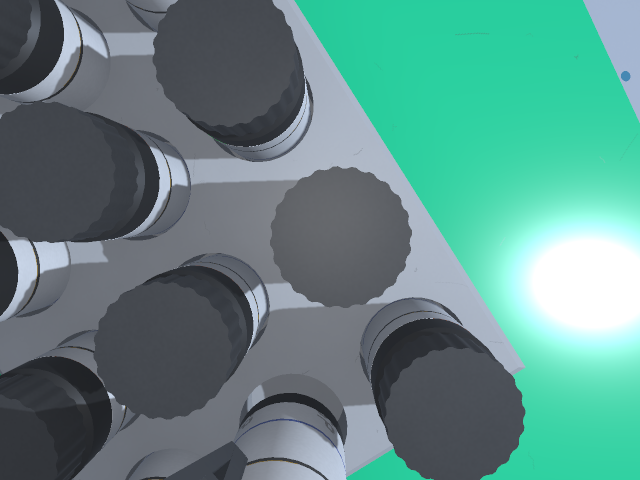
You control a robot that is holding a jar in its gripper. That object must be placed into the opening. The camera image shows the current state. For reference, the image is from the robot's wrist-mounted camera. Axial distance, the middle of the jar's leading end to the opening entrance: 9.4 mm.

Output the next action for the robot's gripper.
It's lined up and straight, so push it straight in.
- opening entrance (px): (293, 427)
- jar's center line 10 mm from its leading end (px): (287, 460)
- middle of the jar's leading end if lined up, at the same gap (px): (290, 441)
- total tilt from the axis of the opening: 0°
